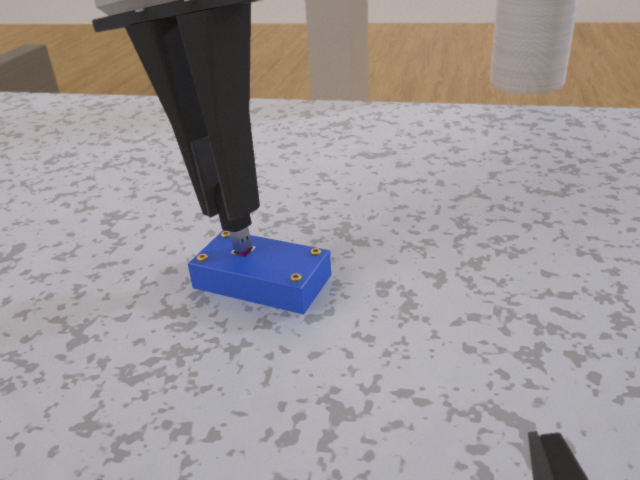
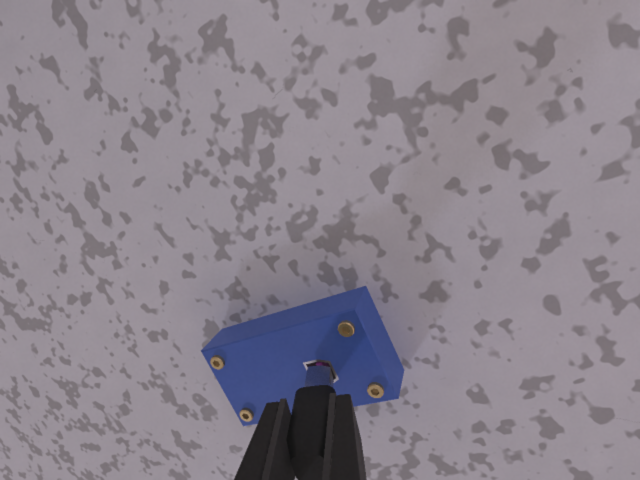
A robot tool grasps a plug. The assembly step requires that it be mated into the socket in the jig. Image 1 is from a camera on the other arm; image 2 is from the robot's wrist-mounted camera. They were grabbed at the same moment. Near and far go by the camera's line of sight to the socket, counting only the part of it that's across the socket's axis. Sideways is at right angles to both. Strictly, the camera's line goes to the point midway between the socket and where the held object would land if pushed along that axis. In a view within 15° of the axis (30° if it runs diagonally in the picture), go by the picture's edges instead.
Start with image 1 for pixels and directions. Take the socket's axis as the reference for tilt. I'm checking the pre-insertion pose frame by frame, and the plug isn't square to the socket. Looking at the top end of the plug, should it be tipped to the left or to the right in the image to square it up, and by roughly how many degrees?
To the right, about 4°
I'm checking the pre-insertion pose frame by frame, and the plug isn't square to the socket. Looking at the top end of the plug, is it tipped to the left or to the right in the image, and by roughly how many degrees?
To the left, about 4°
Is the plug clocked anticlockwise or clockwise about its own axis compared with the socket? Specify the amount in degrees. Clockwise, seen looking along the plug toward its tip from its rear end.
clockwise, 14°
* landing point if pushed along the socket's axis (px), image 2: (322, 372)
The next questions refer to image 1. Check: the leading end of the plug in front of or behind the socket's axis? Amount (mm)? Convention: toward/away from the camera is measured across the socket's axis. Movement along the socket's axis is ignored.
behind, 0.1 mm
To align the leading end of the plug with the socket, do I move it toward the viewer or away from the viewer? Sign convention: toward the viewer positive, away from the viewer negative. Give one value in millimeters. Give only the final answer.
0.1
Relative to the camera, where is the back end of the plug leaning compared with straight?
Away from the camera
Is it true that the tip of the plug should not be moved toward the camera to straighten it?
Yes
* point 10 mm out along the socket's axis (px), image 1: (240, 233)
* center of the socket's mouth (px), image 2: (321, 372)
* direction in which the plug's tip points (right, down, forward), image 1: [0.17, 0.92, 0.36]
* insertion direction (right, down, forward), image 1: [0.05, 0.84, 0.53]
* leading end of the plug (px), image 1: (242, 248)
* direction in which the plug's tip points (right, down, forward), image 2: [0.08, -0.38, 0.92]
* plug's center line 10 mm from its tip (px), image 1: (238, 230)
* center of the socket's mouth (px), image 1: (242, 250)
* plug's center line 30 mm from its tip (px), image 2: (311, 450)
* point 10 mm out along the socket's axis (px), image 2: (312, 392)
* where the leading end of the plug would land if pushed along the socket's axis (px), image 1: (242, 250)
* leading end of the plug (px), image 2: (321, 374)
